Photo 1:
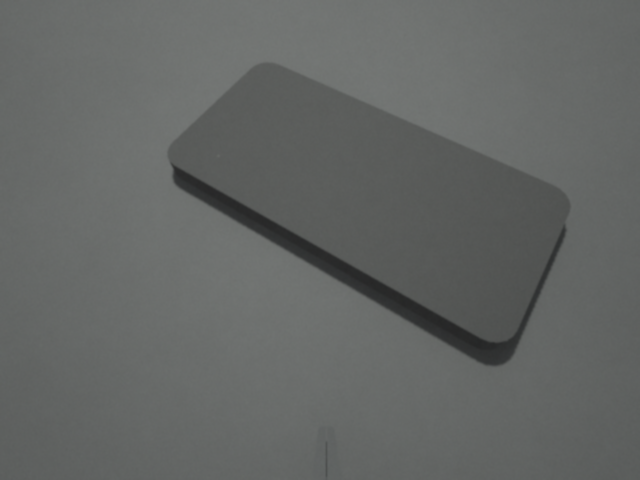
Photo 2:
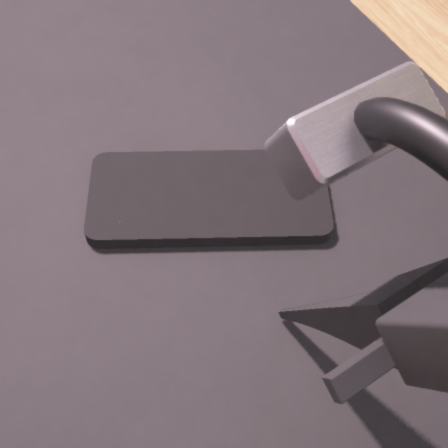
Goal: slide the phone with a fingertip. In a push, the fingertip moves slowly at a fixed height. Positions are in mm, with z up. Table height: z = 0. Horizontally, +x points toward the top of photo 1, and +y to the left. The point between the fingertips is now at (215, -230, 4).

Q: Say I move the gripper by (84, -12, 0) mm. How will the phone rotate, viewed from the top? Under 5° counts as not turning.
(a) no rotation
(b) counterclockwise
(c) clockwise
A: a
